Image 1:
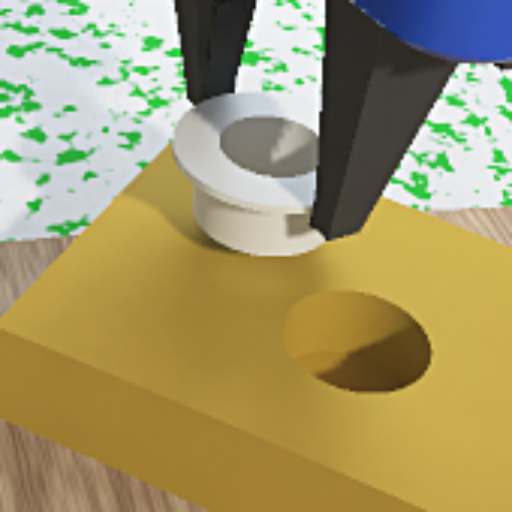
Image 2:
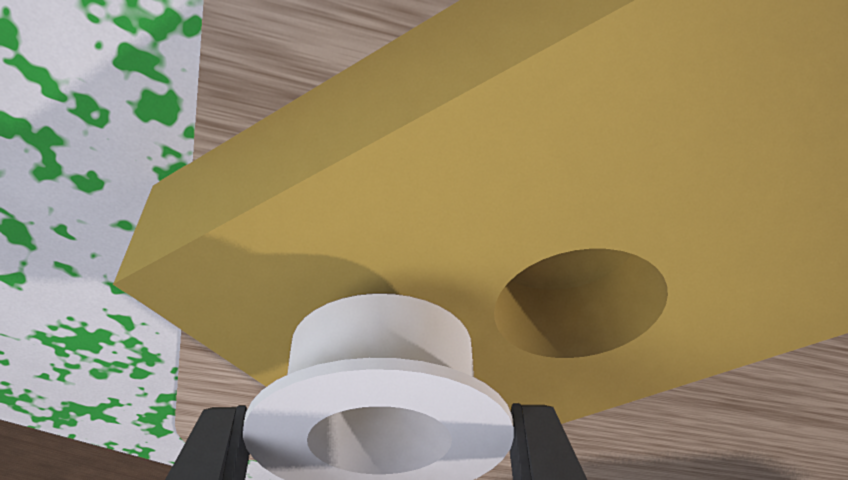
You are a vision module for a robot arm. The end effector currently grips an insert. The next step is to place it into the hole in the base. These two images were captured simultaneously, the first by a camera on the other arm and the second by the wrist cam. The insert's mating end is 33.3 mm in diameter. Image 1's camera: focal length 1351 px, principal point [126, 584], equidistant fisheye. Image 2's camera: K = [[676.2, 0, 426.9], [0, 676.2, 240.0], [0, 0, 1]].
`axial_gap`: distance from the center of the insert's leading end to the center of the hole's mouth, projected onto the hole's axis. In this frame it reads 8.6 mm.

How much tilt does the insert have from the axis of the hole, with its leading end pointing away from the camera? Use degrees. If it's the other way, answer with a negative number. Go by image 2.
-1

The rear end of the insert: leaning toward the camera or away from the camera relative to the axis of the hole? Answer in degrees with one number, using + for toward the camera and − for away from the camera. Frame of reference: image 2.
-1
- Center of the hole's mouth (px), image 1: [357, 339]
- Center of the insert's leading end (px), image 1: [263, 210]
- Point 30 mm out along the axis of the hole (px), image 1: [384, 233]
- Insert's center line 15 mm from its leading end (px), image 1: [271, 158]
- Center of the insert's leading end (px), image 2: [382, 350]
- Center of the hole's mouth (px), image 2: [579, 308]
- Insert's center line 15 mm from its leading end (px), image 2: [380, 423]
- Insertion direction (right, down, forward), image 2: [-0.02, -0.71, 0.70]
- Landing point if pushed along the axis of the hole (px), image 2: [383, 313]
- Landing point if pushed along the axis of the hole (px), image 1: [259, 239]

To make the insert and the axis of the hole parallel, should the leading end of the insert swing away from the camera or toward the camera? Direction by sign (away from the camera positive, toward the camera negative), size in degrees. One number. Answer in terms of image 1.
-1

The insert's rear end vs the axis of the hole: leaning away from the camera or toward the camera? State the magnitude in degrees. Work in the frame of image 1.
Toward, 1°
